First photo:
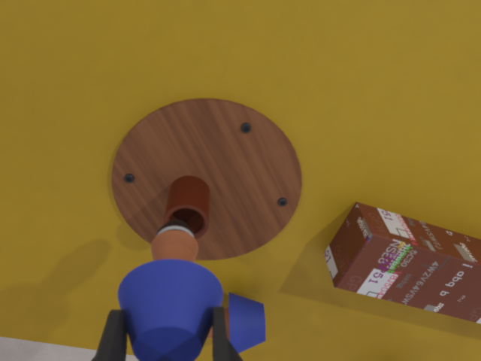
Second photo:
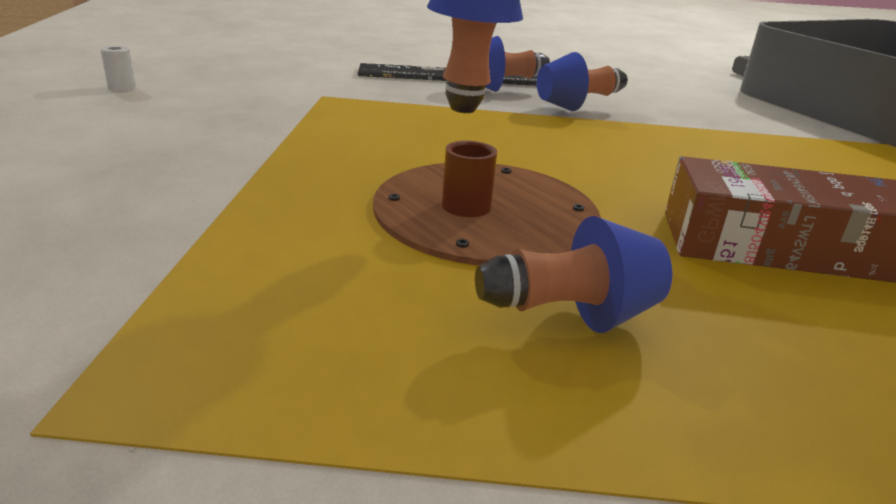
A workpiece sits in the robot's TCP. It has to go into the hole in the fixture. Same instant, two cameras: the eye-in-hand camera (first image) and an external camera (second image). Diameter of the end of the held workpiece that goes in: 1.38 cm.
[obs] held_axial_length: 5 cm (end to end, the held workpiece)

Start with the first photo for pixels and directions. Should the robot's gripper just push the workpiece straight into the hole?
Not yet. Swing the workpiece's tail end 3° left, pivoting on its tip. Shift the workpiece 3.6 mm right and 6.8 mm away from the camera. Then slide it straight in.
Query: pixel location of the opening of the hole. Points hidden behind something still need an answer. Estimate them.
(186, 223)
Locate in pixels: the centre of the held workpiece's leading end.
(176, 228)
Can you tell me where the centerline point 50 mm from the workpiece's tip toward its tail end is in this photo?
(167, 347)
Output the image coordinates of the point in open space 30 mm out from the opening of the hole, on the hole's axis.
(180, 277)
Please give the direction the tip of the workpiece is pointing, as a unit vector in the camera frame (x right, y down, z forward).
[-0.08, -0.55, 0.83]
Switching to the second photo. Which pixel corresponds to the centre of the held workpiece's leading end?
(462, 109)
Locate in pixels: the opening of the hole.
(471, 149)
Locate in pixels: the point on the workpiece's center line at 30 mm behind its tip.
(474, 20)
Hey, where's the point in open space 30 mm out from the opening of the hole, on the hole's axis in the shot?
(479, 63)
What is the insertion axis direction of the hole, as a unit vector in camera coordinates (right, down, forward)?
[-0.07, 0.87, 0.50]
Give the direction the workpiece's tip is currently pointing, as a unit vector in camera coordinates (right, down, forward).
[-0.11, 0.86, 0.50]
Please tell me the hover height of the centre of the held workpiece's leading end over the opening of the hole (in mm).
12.2 mm
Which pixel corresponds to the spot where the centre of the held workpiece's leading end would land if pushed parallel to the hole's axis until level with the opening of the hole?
(460, 142)
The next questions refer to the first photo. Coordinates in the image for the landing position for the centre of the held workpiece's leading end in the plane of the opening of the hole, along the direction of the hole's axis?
(178, 208)
